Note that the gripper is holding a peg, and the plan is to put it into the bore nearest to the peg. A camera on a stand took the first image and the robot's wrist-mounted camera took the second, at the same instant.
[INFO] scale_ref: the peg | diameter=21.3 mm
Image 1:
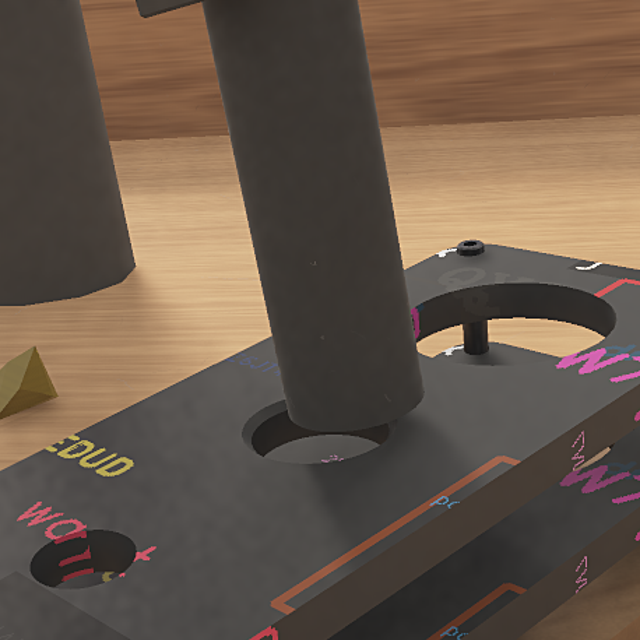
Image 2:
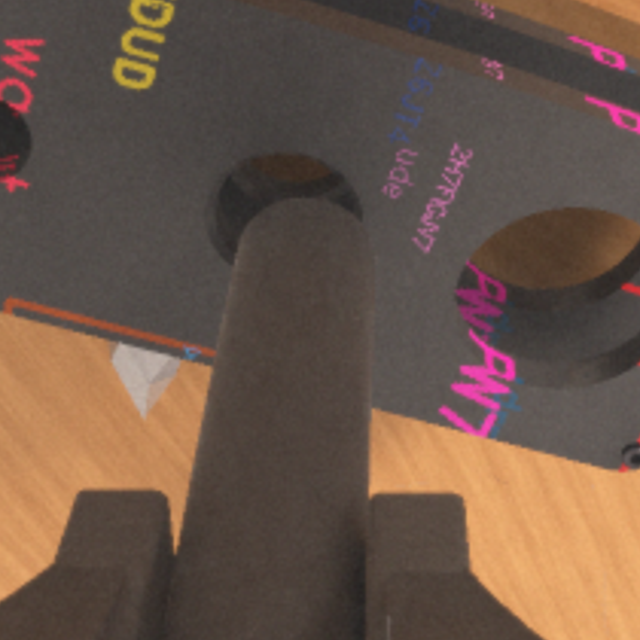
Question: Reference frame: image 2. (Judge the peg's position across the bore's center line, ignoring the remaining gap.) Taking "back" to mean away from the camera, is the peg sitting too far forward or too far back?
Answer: too far back

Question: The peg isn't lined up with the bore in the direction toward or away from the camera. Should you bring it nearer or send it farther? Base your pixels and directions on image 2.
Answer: Nearer

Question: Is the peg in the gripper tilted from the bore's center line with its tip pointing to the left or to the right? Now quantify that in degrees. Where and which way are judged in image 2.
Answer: 1° right

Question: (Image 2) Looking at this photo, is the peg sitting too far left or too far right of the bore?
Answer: It's sitting too far right.

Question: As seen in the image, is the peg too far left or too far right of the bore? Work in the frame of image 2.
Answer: Too far right

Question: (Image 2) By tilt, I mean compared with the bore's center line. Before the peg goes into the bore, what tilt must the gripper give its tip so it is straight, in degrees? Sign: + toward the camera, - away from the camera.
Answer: +5°
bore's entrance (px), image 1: (318, 426)
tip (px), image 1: (355, 401)
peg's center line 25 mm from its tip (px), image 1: (327, 252)
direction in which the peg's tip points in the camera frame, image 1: [0.24, 0.91, 0.35]
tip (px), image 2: (306, 259)
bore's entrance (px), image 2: (283, 219)
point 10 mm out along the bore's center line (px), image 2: (278, 256)
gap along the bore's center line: 3.3 mm
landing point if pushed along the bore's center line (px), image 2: (307, 247)
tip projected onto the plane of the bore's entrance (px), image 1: (357, 419)

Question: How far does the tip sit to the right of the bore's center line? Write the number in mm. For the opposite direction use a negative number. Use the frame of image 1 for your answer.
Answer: 6.1

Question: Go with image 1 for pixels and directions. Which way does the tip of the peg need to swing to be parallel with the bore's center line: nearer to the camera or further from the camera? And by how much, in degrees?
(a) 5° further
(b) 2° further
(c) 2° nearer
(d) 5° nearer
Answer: b
